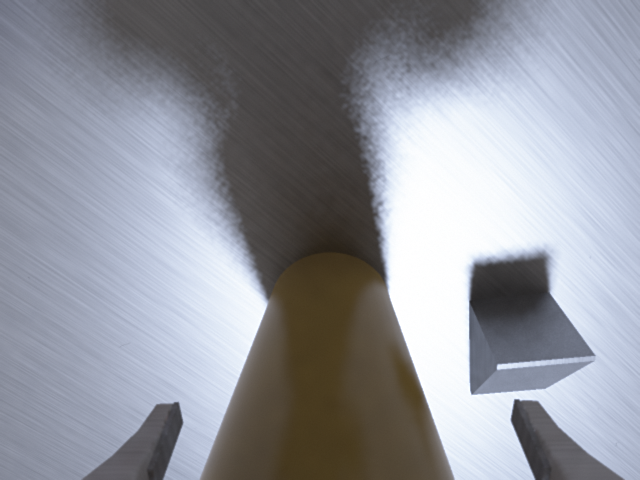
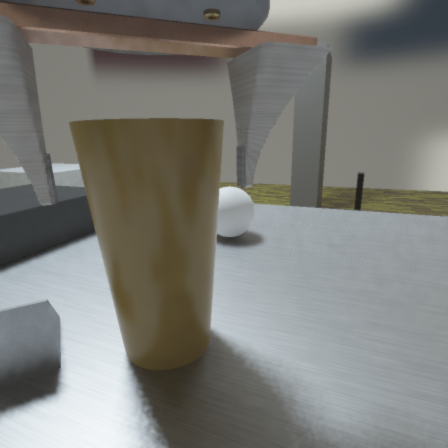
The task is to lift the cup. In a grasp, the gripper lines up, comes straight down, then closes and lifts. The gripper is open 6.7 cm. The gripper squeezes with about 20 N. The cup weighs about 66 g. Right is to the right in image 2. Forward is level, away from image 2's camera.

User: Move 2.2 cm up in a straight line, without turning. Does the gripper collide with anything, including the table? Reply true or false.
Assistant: false
